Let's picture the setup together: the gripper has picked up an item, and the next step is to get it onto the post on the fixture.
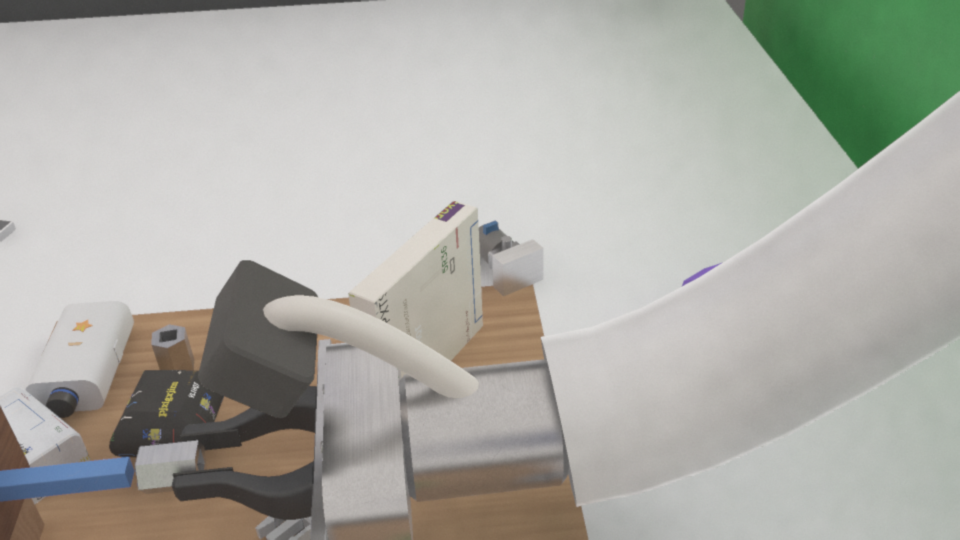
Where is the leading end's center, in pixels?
(142, 470)

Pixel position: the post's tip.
(129, 472)

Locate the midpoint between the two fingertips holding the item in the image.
(179, 462)

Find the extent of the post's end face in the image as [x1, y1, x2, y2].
[124, 456, 134, 487]

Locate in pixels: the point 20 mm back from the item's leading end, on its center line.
(189, 465)

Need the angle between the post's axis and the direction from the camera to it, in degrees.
72°

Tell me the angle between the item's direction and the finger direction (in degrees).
0°

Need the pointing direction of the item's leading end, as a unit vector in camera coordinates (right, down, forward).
[-0.99, 0.10, -0.07]

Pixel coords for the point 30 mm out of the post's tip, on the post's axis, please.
(200, 464)

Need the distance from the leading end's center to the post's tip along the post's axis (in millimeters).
5.4 mm

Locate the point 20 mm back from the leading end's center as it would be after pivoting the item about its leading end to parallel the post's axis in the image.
(189, 465)

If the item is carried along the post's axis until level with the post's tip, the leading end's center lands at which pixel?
(129, 472)

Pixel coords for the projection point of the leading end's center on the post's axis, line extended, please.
(142, 470)

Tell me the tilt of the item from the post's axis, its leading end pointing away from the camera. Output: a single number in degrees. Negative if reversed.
0
